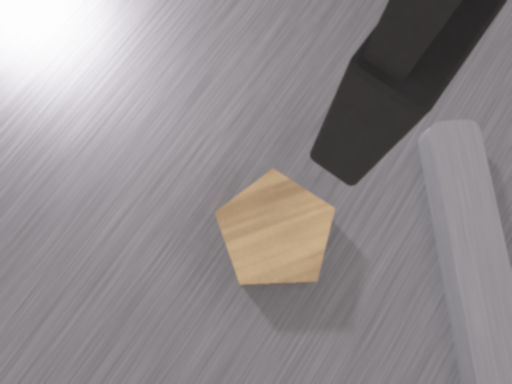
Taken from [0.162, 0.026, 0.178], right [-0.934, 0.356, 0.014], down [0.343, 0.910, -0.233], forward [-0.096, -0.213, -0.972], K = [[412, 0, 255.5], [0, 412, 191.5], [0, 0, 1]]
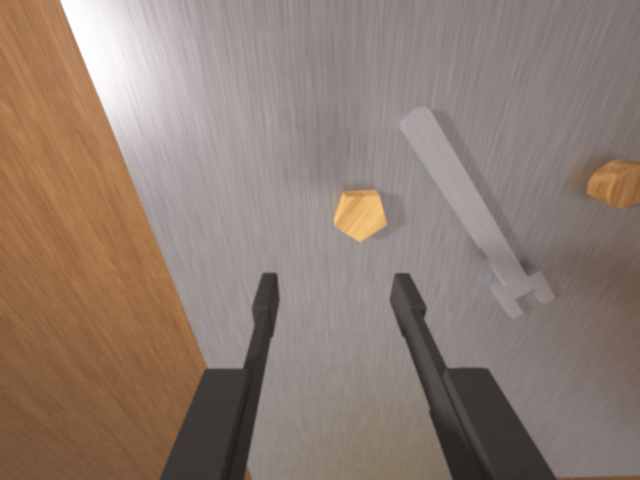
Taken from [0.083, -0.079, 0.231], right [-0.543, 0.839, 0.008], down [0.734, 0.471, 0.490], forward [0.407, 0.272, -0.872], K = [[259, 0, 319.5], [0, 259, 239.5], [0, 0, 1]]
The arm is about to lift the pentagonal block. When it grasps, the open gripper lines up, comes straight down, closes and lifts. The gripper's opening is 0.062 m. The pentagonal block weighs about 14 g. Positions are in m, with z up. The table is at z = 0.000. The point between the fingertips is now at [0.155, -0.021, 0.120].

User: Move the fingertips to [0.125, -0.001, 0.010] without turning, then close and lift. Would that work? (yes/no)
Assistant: yes

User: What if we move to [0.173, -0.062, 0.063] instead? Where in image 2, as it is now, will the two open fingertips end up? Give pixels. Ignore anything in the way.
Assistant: [226, 228] and [312, 228]

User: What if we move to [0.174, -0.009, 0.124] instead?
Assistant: [280, 322] and [388, 321]

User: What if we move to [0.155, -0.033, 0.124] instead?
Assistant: [257, 282] and [376, 282]

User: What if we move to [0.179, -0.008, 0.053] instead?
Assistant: [289, 260] and [364, 260]

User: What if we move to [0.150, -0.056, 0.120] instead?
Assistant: [222, 251] and [345, 251]

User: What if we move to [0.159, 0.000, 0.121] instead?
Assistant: [307, 307] and [415, 307]

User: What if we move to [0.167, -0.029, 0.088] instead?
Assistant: [264, 262] and [357, 262]
